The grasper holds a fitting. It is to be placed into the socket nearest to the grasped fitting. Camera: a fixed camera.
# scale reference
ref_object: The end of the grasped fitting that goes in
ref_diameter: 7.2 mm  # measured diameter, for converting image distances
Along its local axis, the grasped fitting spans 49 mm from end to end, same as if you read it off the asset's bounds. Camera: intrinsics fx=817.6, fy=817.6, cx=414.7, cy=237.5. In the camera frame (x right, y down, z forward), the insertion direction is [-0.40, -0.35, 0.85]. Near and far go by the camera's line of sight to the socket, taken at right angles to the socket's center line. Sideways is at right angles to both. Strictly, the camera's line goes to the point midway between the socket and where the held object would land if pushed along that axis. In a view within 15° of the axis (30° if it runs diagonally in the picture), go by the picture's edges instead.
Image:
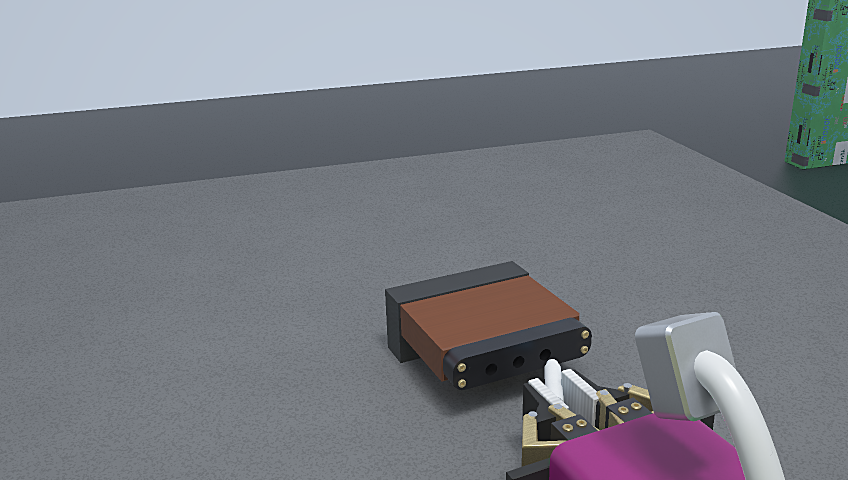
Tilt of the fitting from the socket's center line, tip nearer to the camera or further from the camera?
Further

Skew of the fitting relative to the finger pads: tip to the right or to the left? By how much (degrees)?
31° right

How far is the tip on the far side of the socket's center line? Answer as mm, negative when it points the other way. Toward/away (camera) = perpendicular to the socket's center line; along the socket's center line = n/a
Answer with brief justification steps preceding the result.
Tip at (552, 364), socket at (545, 354)
Gap along the axis ≈ 11.7 mm
Pushed straight in, it lands at (541, 355)
Its miss has a component of 2.3 px nearer to the camera
Scale that way ≈ 1.2 px/mm
Offset = 2.3 / 1.2 = 1.9 mm
Final answer: -1.9

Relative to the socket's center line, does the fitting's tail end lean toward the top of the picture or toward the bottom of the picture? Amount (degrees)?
19° down

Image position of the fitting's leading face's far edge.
(556, 368)

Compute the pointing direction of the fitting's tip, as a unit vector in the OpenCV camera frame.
[0.13, -0.30, 0.94]

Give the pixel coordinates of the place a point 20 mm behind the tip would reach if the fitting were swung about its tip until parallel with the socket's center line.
(571, 380)
